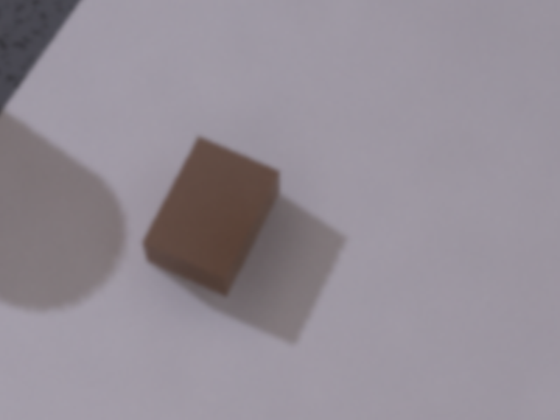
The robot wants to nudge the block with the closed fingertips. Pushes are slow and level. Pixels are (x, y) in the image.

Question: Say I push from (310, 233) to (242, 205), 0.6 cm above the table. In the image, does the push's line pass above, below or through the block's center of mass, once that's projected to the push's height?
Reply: Above it

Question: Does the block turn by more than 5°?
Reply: Yes
